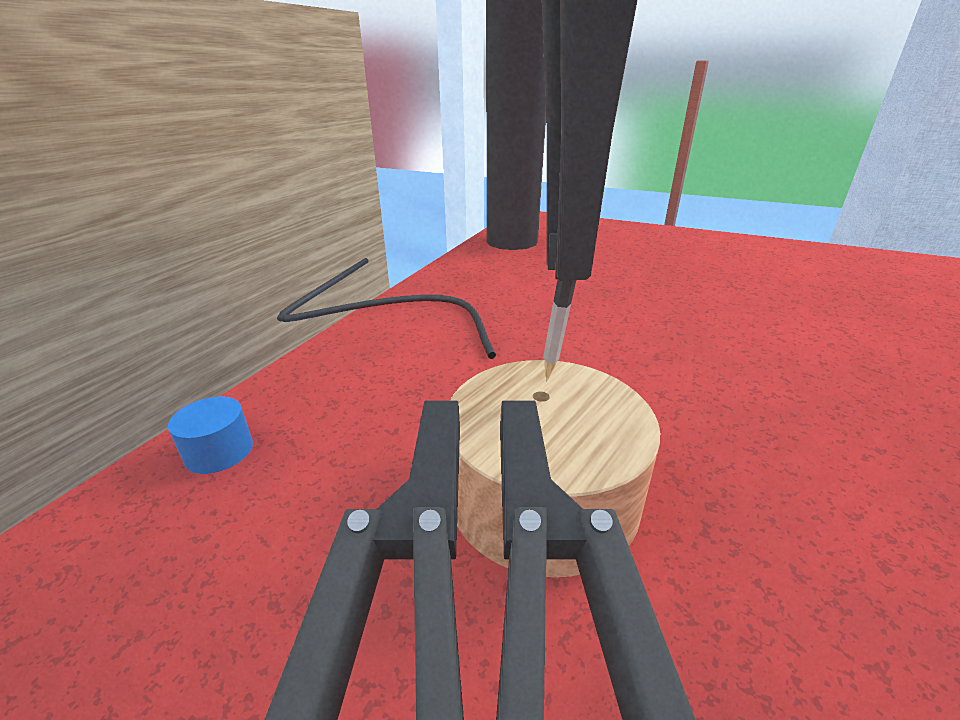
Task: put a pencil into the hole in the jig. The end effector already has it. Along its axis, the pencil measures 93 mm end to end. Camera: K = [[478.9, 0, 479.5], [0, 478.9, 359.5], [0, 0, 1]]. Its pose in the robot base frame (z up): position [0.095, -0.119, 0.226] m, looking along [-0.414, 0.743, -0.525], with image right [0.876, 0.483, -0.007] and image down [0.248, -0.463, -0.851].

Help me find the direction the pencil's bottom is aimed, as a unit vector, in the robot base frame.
[-0.16, 0.22, -0.96]
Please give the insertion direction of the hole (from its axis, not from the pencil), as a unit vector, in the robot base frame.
[0.00, 0.00, -1.00]
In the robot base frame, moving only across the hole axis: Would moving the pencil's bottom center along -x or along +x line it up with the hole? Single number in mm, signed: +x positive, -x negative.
0.0
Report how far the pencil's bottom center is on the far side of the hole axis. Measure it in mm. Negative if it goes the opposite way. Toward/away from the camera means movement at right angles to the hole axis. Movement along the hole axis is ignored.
6.0
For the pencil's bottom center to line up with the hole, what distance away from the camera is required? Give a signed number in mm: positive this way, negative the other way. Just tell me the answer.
-6.0
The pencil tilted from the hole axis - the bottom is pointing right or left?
left
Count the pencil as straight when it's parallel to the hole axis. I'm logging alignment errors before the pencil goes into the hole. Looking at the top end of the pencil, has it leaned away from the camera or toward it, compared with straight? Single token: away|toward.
toward
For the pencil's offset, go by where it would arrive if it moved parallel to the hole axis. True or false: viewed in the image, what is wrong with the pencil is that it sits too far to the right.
True
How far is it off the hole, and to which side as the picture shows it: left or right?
2.1 mm to the right
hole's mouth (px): x=541, y=396
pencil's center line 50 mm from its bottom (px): x=560, y=309
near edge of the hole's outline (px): x=540, y=401
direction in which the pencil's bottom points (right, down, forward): [-0.03, 0.68, 0.73]
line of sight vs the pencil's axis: 41°
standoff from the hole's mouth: 5.5 mm
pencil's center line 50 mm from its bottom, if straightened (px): x=553, y=293
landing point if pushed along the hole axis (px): x=545, y=390
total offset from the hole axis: 6.3 mm
